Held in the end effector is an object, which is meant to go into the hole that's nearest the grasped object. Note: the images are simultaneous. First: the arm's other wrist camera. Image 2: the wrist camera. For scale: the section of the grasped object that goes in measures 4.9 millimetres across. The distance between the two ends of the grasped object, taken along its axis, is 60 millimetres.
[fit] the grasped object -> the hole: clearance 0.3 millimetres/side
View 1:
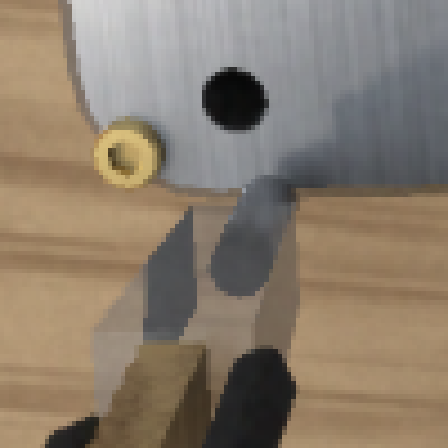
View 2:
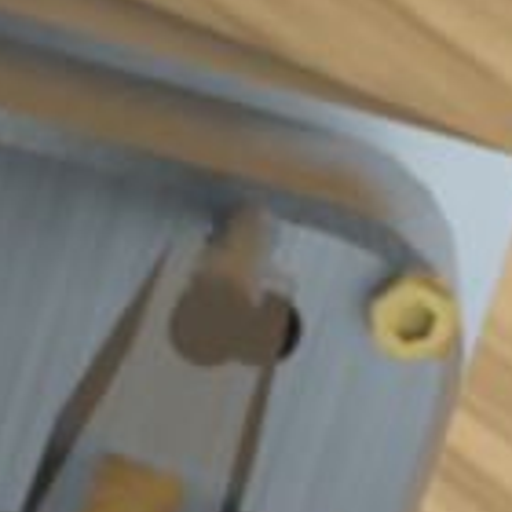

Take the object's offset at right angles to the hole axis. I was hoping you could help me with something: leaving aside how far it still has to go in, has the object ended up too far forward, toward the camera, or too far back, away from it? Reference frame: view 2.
forward

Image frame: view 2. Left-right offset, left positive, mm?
1.6 mm

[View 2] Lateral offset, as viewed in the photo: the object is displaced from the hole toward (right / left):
Left

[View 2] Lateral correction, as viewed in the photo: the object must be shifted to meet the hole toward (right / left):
Right

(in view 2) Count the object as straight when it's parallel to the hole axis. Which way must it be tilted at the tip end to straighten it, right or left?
left
